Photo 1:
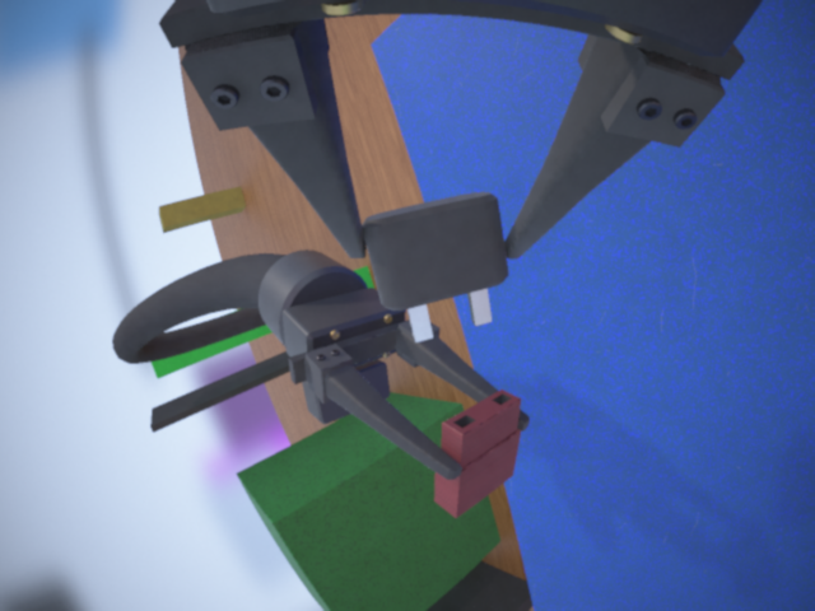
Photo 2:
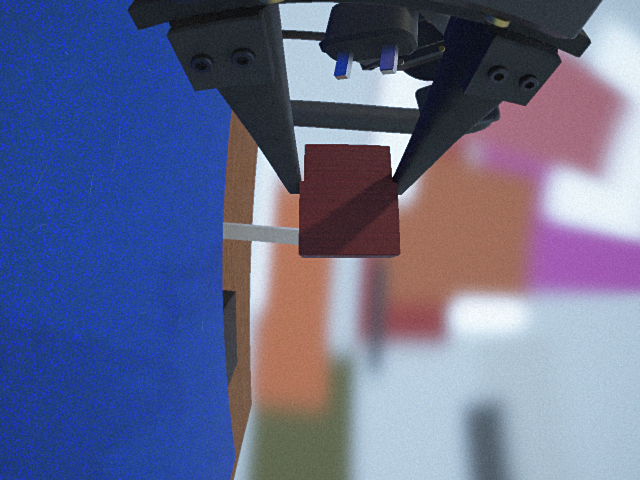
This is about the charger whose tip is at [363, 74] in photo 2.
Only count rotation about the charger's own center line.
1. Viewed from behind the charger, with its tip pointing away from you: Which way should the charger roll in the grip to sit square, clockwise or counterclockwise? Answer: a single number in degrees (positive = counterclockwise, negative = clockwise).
-8.9
